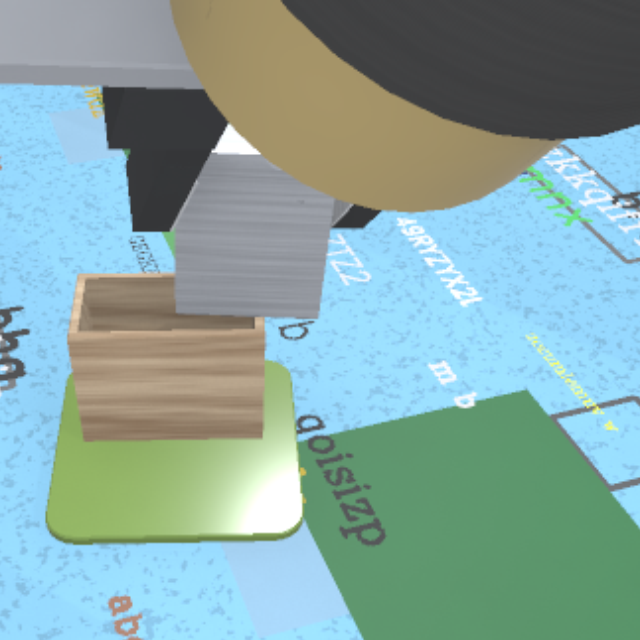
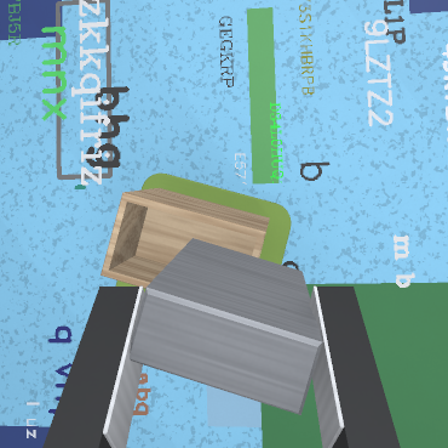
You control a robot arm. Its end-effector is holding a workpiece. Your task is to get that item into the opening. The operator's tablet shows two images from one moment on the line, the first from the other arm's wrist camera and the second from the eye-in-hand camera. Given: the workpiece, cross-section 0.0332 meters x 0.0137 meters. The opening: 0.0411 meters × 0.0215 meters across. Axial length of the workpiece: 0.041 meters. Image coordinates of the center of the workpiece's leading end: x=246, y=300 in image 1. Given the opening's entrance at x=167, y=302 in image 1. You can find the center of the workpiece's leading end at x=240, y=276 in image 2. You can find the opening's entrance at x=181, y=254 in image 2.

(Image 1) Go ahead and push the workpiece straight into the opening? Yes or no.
No. Tilt the workpiece's rear end 3° left, pivoting on its leading end. Move the workpiece 19 mm left. Then slide it straight in.
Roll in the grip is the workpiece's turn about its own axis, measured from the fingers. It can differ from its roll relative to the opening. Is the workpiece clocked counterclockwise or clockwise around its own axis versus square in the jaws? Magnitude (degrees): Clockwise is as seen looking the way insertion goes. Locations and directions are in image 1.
Clockwise, 15°
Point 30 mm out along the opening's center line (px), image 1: x=159, y=186
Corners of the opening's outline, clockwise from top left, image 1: x=85, y=278, x=252, y=275, x=255, y=329, x=77, y=331
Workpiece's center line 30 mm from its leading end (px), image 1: x=254, y=186
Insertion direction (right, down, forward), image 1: [0.01, 0.68, 0.73]
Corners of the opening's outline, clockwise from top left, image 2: x=127, y=201, x=256, y=237, x=238, y=308, x=108, y=270
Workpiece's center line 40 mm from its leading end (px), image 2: x=222, y=351
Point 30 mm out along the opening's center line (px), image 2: x=142, y=286
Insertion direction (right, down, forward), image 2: [0.07, 0.04, 1.00]
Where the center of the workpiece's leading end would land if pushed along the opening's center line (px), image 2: x=241, y=275
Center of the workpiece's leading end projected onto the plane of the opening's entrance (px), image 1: x=246, y=304
